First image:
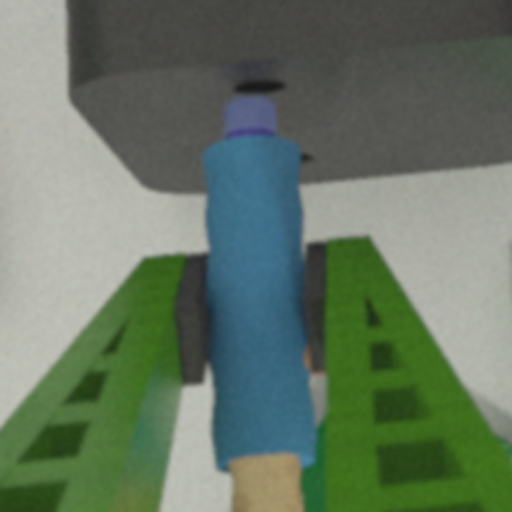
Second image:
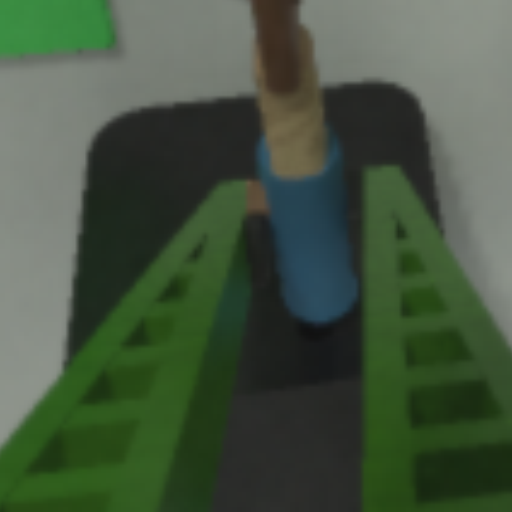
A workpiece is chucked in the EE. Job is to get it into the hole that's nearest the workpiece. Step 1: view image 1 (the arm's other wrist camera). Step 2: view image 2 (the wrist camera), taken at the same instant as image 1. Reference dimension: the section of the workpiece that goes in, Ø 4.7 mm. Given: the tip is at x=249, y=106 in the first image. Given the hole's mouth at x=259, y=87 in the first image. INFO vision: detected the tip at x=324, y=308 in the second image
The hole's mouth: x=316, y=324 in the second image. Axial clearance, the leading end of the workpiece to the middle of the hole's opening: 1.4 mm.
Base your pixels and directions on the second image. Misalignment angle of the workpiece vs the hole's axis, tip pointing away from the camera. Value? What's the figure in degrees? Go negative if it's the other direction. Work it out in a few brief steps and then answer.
If it were straight, the workpiece would be seen about 38° from end-on
It's seen about 29° from end-on
Its rear end leans 38 - 29 = 9° towards the camera, so its tip points away from the camera
Final answer: 9
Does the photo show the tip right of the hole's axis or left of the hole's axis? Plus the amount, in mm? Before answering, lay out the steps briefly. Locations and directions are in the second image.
Tip at x=324, y=308, hole at x=316, y=324
Gap along the axis ≈ 1.4 mm
Pushed straight in, it lands at x=325, y=315
Its miss has a component of 10.2 px right
Scale that way ≈ 8.3 px/mm
Offset = 10.2 / 8.3 = 1.2 mm
Final answer: 1.2 mm right
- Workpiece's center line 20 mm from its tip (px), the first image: x=258, y=313
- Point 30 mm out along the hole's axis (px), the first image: x=281, y=415
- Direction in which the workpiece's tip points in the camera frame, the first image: [-0.12, -0.89, 0.43]
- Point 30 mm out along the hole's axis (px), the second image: x=289, y=153
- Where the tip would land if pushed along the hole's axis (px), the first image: x=248, y=91
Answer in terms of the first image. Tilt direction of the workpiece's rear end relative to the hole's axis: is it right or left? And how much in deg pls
1 degree left
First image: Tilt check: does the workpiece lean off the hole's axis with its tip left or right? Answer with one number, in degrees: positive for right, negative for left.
1
